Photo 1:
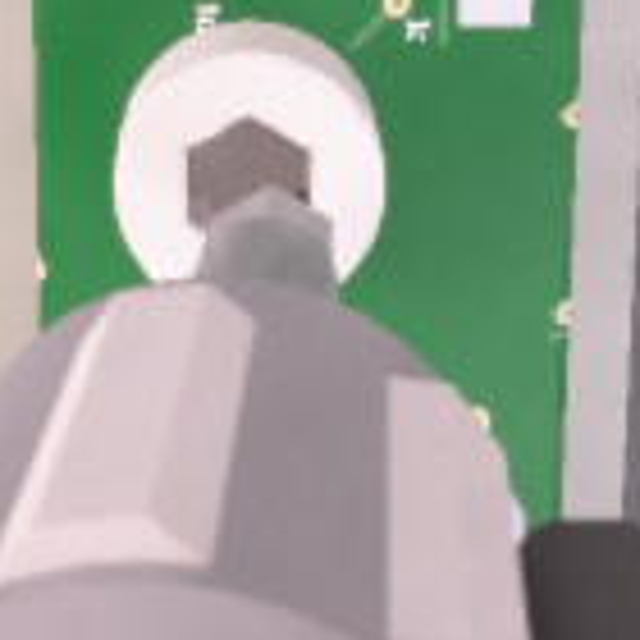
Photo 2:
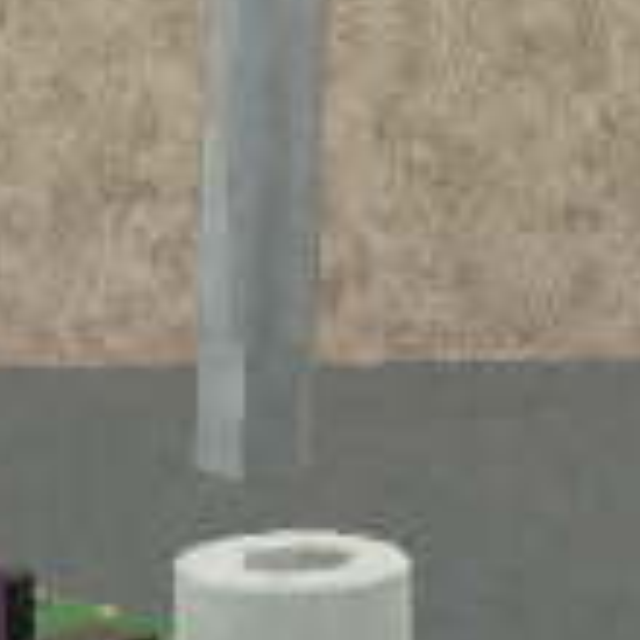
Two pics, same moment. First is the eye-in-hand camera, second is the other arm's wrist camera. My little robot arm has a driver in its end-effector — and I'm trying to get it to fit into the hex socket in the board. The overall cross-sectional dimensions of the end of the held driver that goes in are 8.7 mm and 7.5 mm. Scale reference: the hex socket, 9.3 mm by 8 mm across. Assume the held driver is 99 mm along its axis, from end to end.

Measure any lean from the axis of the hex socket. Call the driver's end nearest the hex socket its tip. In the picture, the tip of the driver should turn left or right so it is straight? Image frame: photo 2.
right
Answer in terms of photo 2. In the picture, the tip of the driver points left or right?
left
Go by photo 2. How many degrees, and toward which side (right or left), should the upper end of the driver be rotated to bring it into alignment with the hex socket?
3° to the left
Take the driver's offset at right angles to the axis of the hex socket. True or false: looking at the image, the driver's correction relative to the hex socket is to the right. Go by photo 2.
True
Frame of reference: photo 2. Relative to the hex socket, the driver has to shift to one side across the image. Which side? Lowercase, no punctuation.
right
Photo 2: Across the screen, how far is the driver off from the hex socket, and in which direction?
2.8 mm to the left
